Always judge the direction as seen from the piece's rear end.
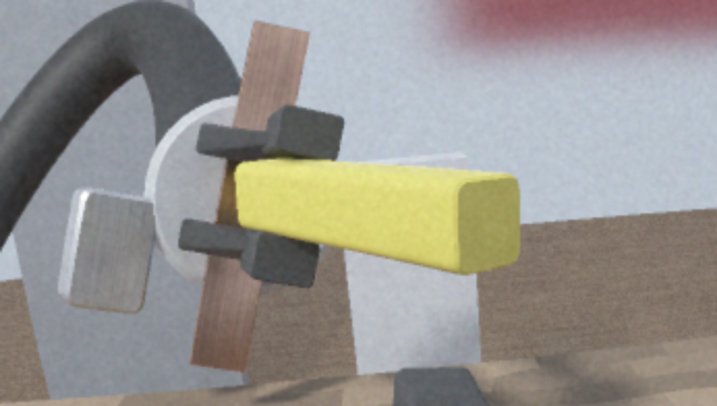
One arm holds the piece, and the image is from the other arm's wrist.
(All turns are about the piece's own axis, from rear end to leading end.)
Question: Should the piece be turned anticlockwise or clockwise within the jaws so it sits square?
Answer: anticlockwise
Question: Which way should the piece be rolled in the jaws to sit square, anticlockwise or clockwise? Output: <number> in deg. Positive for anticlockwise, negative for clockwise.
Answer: 17
